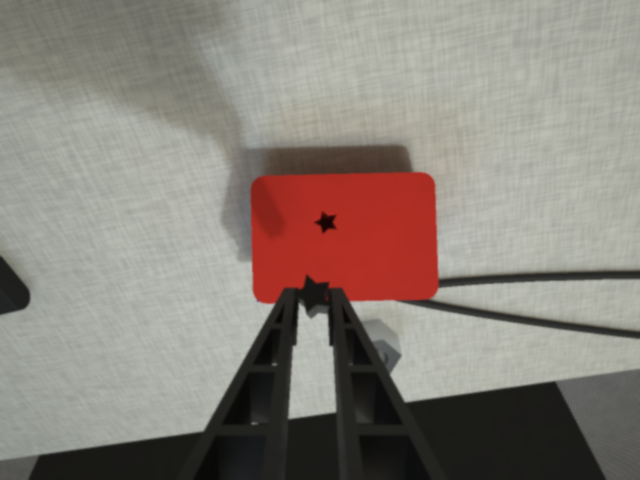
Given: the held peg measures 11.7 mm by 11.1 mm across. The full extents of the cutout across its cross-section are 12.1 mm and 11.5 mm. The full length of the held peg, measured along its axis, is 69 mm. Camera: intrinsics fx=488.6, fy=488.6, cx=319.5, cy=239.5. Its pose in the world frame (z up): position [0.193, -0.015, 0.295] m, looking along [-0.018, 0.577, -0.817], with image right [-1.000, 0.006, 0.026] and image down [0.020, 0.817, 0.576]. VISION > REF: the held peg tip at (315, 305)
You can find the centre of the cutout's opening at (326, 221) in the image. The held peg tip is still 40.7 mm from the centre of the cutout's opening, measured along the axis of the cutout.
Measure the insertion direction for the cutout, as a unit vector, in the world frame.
[0.00, 0.60, -0.80]
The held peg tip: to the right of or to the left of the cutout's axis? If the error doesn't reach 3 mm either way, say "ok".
Left
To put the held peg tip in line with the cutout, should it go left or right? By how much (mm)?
Right, 6 mm
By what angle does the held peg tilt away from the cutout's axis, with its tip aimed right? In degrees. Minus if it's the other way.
1
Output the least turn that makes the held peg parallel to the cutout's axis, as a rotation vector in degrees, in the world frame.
[-9, -1, 0]
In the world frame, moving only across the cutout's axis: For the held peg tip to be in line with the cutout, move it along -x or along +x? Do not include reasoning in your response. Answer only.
-x
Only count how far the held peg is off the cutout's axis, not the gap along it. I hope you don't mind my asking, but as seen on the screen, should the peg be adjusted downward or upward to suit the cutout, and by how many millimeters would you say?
Upward, 39 mm
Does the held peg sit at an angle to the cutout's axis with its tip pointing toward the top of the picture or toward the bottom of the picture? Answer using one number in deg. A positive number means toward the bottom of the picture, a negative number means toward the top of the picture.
9
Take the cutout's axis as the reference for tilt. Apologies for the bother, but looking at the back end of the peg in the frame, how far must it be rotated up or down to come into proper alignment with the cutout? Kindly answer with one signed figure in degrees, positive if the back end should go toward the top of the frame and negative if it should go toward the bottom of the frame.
-9°
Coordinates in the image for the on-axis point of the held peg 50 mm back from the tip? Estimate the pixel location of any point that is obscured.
(313, 298)
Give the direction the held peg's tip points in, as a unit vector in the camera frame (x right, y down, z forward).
[0.00, 0.18, 0.98]
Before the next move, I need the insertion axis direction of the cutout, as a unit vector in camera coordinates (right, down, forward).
[-0.01, 0.03, 1.00]
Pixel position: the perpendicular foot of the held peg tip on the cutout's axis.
(328, 215)
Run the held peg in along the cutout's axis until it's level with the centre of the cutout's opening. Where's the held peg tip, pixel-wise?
(315, 297)
